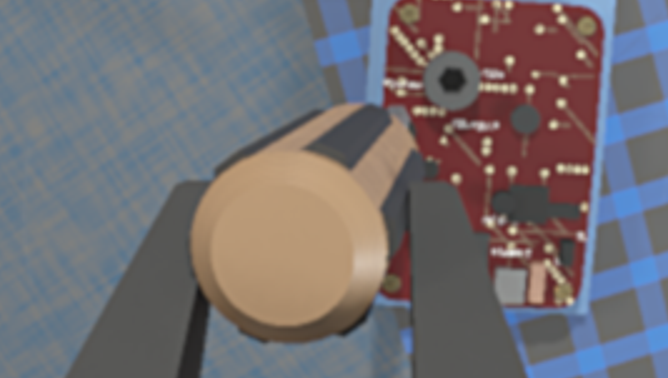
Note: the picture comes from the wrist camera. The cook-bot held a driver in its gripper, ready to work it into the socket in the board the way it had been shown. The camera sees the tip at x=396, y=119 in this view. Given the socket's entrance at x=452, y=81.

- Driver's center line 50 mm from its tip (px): x=377, y=142
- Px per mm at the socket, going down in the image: 3.9
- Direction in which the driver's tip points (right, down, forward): [0.07, -0.04, 1.00]
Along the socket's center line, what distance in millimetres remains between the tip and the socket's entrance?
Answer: Unclear from nearly end-on: probably 0 to 21 mm. A side view would help.
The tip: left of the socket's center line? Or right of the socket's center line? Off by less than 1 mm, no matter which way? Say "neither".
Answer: Left
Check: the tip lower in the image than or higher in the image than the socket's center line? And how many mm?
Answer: Lower, 9 mm
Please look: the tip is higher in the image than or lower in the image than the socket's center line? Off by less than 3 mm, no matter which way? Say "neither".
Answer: Lower
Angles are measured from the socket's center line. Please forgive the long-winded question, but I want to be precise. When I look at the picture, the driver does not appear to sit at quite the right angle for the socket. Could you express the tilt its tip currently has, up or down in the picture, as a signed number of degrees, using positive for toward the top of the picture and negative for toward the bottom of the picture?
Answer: -2°
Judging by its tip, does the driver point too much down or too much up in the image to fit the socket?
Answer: down
